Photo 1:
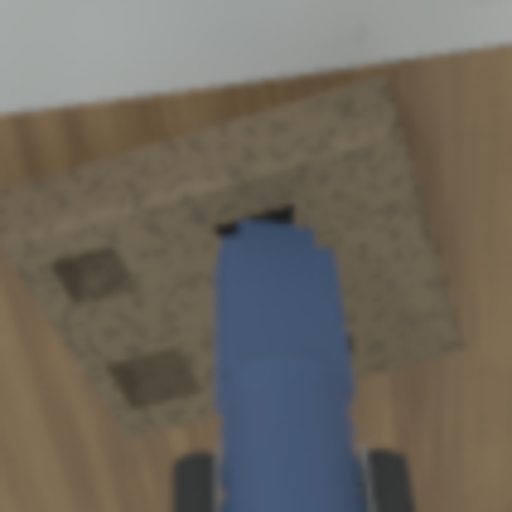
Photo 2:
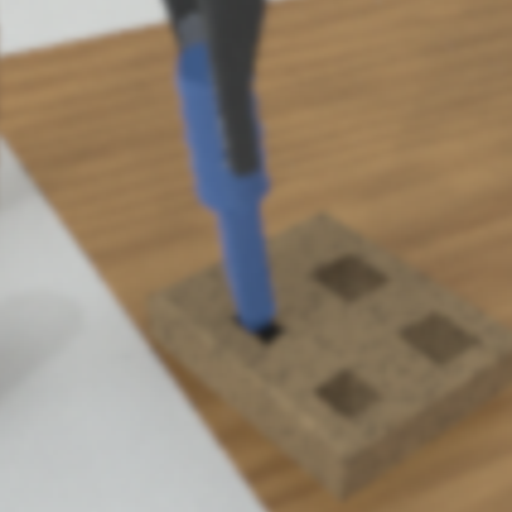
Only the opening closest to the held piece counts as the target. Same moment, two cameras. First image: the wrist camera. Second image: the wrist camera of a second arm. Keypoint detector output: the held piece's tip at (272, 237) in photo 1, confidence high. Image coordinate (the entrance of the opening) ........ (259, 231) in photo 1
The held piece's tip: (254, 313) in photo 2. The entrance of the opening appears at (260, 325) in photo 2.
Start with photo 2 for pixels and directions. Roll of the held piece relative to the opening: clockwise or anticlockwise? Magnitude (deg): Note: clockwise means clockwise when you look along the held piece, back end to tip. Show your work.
Across its tip, its midline runs from (242, 316) to (265, 310)
Matched to the opening, that would run from (245, 319) to (262, 307)
So it's rolled about 28° clockwise
Answer: clockwise, 28°
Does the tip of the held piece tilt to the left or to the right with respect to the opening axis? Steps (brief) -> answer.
Tip at (254, 313)
30 mm back along its center line: (239, 226)
If it were straight, that would be at (256, 217)
The difference has a component of 16.5 px to the left
At about 4.15 px/mm, that's 16.5 / 4.15 = 4.0 mm
Its back end leans asin(4.0 / 30) = 8° that way, so its tip points to the right
Answer: right
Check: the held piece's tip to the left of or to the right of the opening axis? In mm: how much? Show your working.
Tip at (254, 313), opening at (260, 325)
Gap along the axis ≈ 2.5 mm
Pushed straight in, it lands at (253, 321)
Its miss has a component of 6.4 px to the left
Scale that way ≈ 3.91 px/mm
Offset = 6.4 / 3.91 = 1.6 mm
Answer: left, 1.6 mm
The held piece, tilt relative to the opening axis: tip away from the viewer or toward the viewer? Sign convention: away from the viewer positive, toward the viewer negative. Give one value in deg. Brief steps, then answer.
Tip at (254, 313)
30 mm back along its center line: (239, 226)
If it were straight, that would be at (256, 217)
The difference has a component of 8.0 px toward the viewer
At about 2.37 px/mm, that's 8.0 / 2.37 = 3.4 mm
Its back end leans asin(3.4 / 30) = 7° that way, so its tip points away from the viewer
Answer: +7
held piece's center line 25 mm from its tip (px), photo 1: (279, 325)
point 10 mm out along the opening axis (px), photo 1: (264, 271)
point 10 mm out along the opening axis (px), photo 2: (261, 294)
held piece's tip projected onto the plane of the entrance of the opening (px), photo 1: (271, 227)
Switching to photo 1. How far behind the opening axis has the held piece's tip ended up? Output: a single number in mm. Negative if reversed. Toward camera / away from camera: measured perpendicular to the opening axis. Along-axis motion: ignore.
-0.6
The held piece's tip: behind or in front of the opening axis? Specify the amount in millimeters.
in front, 0.6 mm
